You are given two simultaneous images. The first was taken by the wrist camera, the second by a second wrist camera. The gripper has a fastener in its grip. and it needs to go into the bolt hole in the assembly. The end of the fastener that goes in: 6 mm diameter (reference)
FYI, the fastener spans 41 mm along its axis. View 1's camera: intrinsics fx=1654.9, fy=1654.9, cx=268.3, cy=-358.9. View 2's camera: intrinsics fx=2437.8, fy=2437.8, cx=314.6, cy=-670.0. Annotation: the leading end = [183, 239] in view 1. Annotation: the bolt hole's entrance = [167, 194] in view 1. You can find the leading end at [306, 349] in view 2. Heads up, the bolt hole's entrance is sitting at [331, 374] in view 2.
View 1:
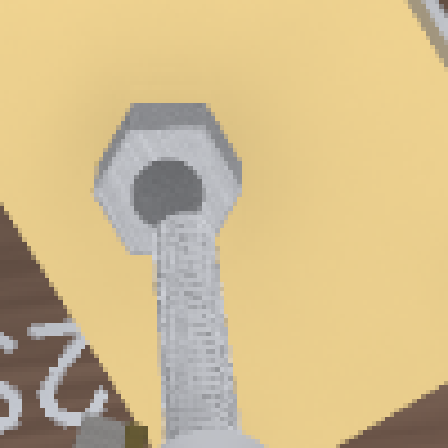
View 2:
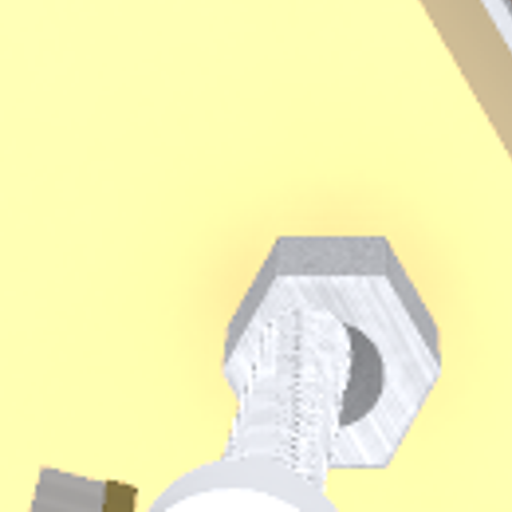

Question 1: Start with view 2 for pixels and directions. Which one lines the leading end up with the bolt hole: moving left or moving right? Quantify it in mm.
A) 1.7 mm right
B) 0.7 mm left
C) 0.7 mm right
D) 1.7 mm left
A
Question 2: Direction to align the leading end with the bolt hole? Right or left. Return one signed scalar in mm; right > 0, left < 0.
1.7
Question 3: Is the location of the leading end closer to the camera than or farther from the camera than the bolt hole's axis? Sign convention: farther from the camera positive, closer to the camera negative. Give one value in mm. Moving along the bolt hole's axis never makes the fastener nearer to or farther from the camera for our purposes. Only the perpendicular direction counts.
-3.0
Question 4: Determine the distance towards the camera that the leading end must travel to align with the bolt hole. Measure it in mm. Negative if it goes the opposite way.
-3.0
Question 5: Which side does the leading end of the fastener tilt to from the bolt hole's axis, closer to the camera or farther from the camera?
farther
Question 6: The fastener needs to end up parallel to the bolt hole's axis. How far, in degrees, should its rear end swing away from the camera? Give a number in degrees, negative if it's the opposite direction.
6
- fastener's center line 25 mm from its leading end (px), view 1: [199, 404]
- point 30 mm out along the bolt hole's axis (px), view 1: [157, 349]
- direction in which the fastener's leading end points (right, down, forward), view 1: [-0.10, -0.16, 0.98]
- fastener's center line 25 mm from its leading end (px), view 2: [267, 495]
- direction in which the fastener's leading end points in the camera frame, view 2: [0.08, 0.10, 0.99]
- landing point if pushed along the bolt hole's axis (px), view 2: [307, 328]
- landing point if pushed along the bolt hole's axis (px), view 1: [184, 224]
